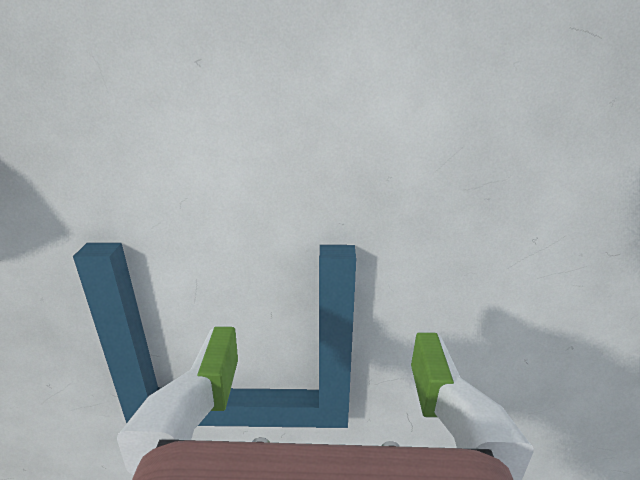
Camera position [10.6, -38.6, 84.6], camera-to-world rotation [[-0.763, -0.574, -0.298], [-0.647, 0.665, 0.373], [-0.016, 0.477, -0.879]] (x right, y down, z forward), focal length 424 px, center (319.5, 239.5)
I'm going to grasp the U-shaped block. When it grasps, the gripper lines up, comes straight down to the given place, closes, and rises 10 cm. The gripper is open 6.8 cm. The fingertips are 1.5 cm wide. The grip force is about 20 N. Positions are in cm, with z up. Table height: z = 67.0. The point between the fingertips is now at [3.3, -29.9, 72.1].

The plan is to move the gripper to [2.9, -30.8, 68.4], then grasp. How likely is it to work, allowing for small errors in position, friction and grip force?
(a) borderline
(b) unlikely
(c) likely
a
